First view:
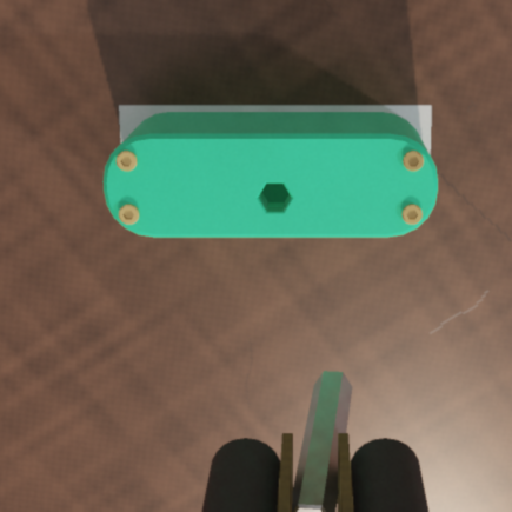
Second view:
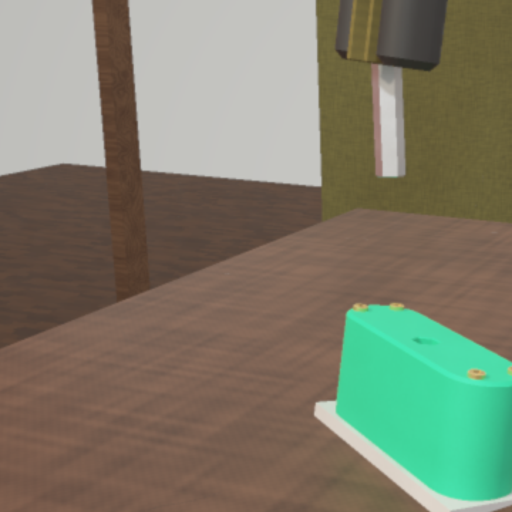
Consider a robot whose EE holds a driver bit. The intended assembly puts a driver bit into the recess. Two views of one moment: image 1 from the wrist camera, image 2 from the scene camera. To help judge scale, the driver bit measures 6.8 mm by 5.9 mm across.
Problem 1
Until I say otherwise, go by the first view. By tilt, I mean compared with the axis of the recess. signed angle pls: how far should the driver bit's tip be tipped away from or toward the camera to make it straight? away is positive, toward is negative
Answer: +7°
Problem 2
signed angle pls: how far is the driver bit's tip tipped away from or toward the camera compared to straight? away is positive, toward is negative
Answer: -7°
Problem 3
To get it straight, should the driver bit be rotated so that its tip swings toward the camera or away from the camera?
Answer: Away from the camera
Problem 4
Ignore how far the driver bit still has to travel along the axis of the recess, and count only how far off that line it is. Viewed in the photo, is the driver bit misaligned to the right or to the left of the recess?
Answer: Right
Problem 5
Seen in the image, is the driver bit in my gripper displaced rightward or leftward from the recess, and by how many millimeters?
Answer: Rightward, 12.7 mm
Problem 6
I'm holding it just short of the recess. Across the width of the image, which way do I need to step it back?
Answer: To the left.
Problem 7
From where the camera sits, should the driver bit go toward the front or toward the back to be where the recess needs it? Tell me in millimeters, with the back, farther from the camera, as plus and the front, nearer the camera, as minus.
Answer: -22.1 mm
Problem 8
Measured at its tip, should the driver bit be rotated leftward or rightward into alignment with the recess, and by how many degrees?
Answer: Leftward, 6°
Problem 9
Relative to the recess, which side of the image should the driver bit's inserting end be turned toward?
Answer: Left
